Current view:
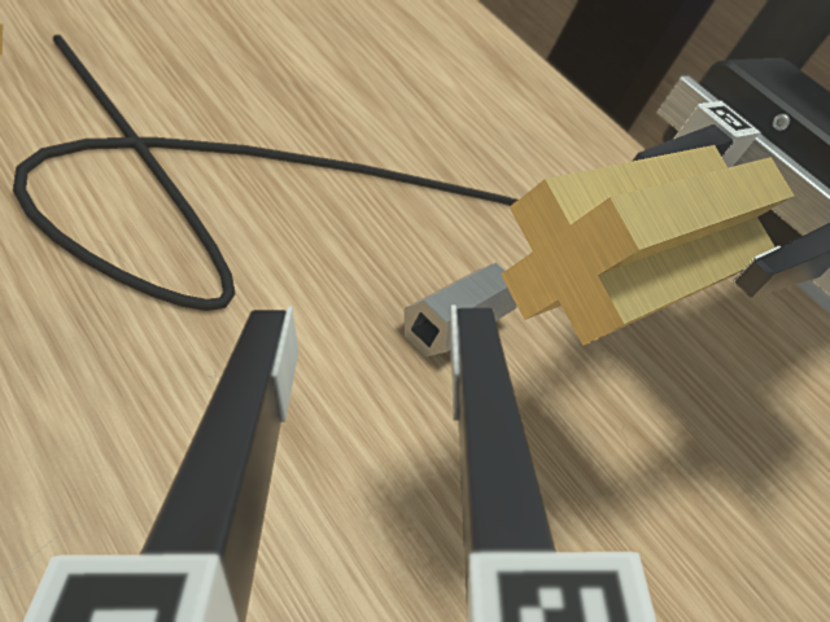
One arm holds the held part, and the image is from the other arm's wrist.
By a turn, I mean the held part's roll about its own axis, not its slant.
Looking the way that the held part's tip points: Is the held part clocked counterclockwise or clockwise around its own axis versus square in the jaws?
Counterclockwise
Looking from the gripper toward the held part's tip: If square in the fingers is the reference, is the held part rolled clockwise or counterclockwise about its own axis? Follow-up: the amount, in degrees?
Counterclockwise, 19 deg
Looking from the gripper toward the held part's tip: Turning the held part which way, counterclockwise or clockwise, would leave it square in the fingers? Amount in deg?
Clockwise, 19 deg
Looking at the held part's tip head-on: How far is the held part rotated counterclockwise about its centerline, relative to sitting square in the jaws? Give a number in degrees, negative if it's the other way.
-19
